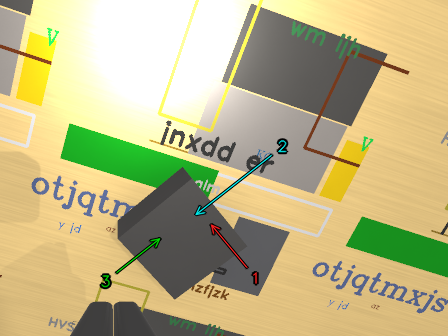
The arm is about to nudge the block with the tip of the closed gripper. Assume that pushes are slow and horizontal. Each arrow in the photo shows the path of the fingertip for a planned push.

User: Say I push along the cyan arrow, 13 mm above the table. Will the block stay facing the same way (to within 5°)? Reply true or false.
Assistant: true
